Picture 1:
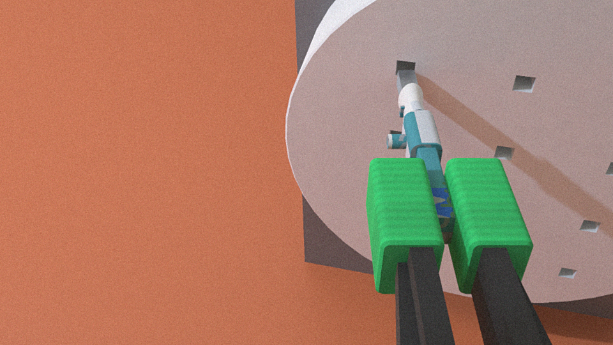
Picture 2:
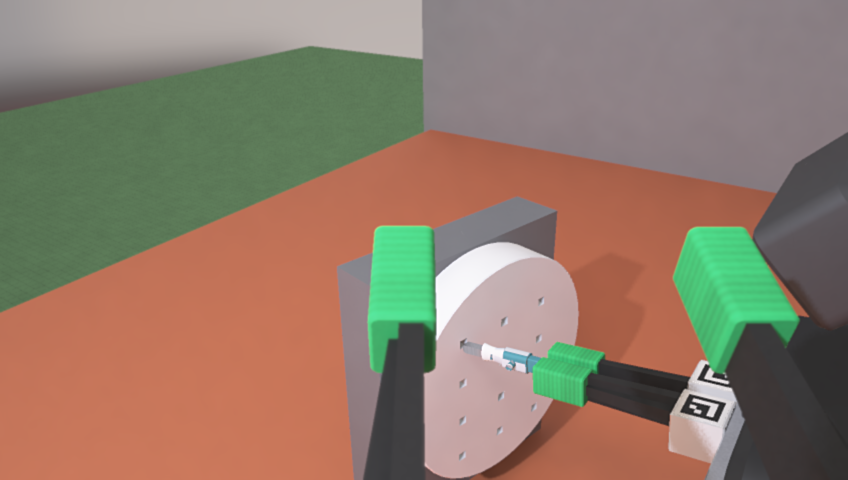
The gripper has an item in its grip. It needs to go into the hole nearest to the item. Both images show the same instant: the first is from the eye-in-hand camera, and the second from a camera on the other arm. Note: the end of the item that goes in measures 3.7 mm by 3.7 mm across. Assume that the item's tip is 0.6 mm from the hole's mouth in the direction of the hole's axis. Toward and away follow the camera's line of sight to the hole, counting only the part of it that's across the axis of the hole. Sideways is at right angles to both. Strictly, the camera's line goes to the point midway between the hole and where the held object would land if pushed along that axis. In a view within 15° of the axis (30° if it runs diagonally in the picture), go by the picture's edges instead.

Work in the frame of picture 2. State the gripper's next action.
Swing the item's rear end 14 deg down in the image and 6 deg towards the camera, pivoting on its leading end. Shift the item 0.9 mm up in the image and 0.9 mm towards the camera. Then push it straight in.
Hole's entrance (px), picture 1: (405, 68)
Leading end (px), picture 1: (404, 74)
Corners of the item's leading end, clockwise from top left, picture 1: (399, 70), (410, 70), (409, 79), (398, 79)
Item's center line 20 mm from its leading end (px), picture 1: (417, 126)
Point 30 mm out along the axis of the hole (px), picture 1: (385, 160)
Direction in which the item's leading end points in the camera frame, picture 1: [-0.01, -0.64, 0.77]
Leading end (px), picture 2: (464, 346)
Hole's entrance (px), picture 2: (463, 343)
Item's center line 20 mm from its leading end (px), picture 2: (505, 357)
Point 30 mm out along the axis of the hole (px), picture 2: (515, 374)
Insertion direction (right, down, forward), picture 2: [-0.66, -0.31, 0.68]
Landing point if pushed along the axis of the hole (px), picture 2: (463, 346)
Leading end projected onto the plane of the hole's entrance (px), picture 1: (405, 73)

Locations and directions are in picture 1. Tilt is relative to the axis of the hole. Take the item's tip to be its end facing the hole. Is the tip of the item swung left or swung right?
It's swung left.

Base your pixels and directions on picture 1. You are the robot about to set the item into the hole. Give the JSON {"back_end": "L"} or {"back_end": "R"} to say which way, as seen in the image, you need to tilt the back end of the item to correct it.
{"back_end": "L"}
